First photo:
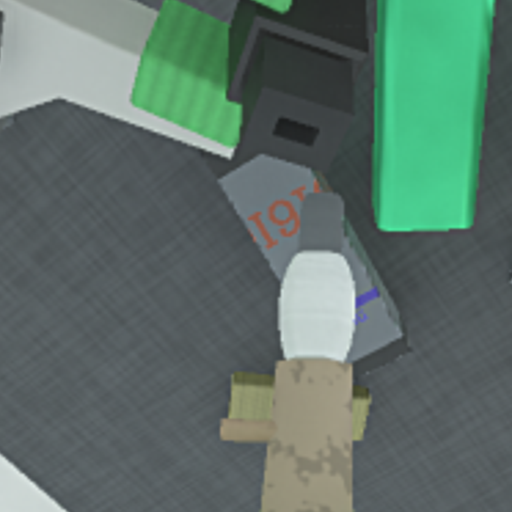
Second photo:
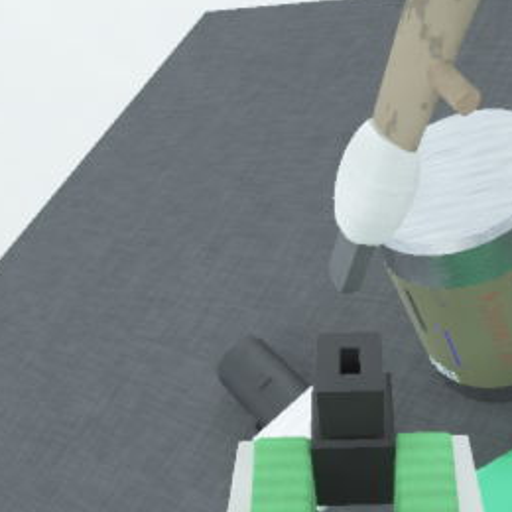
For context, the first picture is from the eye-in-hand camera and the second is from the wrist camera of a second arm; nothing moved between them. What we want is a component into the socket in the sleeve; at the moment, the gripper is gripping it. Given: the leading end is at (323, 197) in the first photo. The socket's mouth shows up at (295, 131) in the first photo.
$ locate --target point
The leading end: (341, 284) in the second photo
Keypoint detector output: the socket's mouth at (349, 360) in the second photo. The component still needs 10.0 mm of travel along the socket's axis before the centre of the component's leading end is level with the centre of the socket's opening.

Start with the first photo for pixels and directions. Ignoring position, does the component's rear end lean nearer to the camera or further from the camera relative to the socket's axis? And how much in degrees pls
19 degrees further
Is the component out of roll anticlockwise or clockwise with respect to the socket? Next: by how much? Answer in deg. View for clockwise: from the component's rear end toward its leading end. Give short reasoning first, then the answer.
Across its leading end, its midline runs from (308, 196) to (338, 197)
Matched to the socket, that would run from (309, 193) to (337, 200)
So it's rolled about 22° anticlockwise
So: 22 degrees anticlockwise
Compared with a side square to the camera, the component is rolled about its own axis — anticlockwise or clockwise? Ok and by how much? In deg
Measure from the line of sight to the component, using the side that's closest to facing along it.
2 degrees anticlockwise
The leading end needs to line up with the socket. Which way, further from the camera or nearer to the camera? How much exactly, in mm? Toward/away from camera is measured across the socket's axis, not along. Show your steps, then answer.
The first photo: leading end at (323, 197), socket at (295, 131)
The second photo: leading end at (341, 284), socket at (349, 360)
Let g be the gap along the axis, d the offset away from the first photo's camera, and s the offset to the right in the first photo
s ≈ 3.0 mm
In the first photo it looks 6.6 mm out along the axis: 0.63 g + 0.78 d - 0.02 s = 6.6
In the second photo it looks -0.6 mm across the axis (right is positive): 0.94 d - 0.35 s = -0.6
Solving: g = 10.0 mm, d = 0.5 mm
So: 0.5 mm nearer
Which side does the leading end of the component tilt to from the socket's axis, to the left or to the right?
right
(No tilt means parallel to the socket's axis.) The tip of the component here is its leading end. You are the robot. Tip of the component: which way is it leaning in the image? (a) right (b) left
a
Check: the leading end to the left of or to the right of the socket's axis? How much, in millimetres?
3.0 mm right
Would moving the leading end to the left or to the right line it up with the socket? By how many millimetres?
3.0 mm left
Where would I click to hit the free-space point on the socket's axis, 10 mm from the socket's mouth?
(296, 194)
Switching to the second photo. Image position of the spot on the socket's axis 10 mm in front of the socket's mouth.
(346, 300)
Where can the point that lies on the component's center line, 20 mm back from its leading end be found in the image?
(396, 125)
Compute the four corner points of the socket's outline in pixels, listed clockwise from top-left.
(339, 347), (359, 347), (360, 374), (339, 374)
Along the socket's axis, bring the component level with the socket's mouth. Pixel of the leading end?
(344, 345)
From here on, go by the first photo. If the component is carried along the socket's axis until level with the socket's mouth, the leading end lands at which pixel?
(321, 134)
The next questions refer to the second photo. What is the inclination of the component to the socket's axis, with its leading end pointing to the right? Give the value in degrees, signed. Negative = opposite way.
-19
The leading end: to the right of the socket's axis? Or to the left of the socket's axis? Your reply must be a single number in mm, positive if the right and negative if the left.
-0.6
